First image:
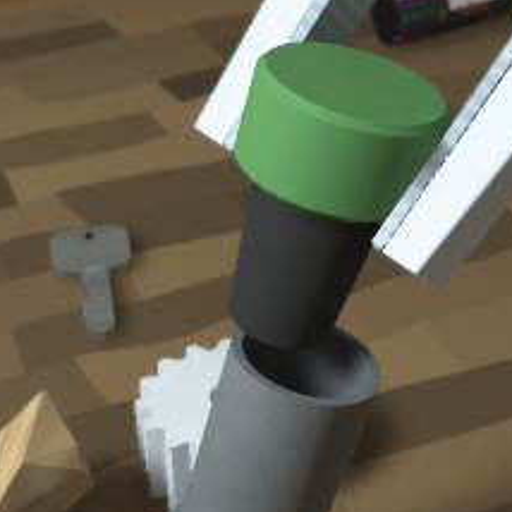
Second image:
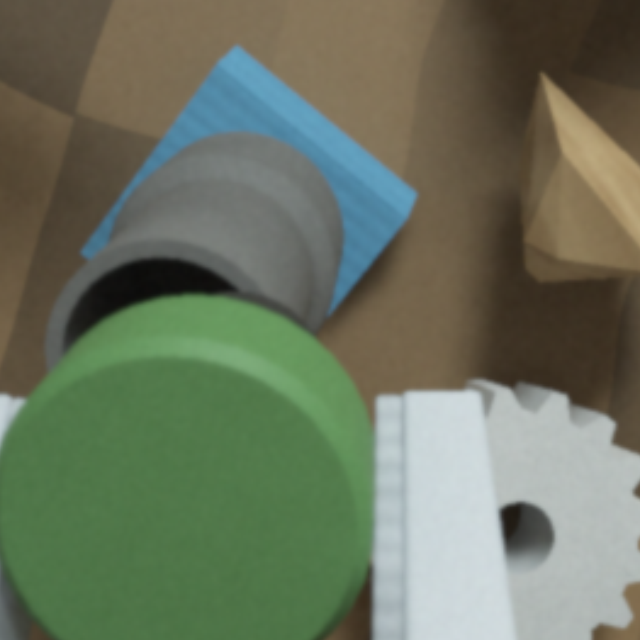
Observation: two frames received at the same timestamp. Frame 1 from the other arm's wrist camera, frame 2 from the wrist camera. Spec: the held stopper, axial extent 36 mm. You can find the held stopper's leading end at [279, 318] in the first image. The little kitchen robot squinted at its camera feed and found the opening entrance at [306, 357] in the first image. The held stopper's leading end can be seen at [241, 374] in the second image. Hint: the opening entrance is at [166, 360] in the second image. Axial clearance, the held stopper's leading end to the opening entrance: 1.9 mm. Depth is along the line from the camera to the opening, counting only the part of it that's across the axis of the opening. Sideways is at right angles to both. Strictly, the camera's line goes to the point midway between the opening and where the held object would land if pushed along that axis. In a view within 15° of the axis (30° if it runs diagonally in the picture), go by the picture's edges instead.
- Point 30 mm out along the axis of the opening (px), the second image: [95, 477]
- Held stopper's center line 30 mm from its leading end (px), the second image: [191, 497]
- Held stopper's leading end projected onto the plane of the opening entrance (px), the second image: [243, 368]
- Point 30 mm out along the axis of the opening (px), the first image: [373, 163]
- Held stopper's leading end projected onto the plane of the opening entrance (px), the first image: [276, 330]
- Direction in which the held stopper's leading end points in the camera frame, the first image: [-0.21, 0.74, 0.64]
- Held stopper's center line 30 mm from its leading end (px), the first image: [342, 123]
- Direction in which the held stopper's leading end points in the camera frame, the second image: [0.01, -0.36, 0.93]

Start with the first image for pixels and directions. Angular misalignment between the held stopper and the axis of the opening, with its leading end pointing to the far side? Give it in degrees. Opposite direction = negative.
0
